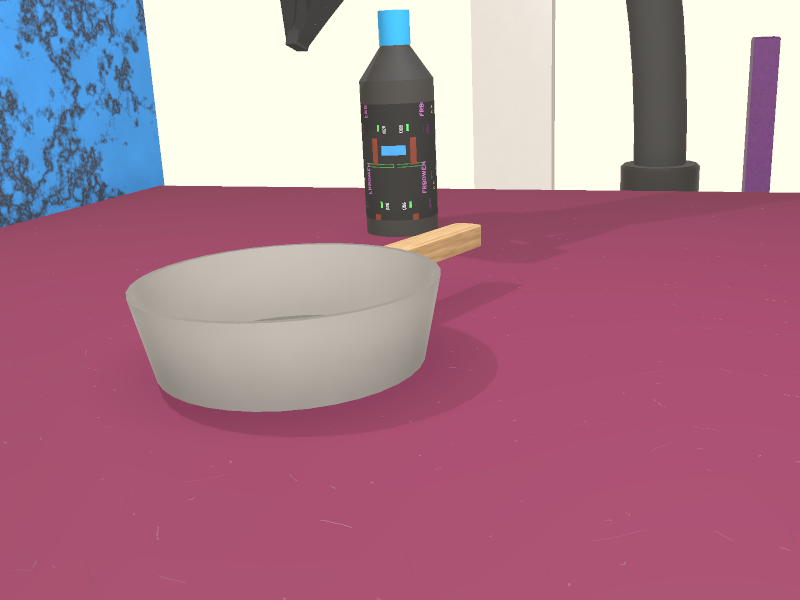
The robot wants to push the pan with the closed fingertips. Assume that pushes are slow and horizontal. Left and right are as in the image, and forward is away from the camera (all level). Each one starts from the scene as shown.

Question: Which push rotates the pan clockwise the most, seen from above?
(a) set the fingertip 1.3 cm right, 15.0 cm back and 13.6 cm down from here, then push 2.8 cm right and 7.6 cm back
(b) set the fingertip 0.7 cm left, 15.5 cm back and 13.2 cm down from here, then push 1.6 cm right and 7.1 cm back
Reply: (a)
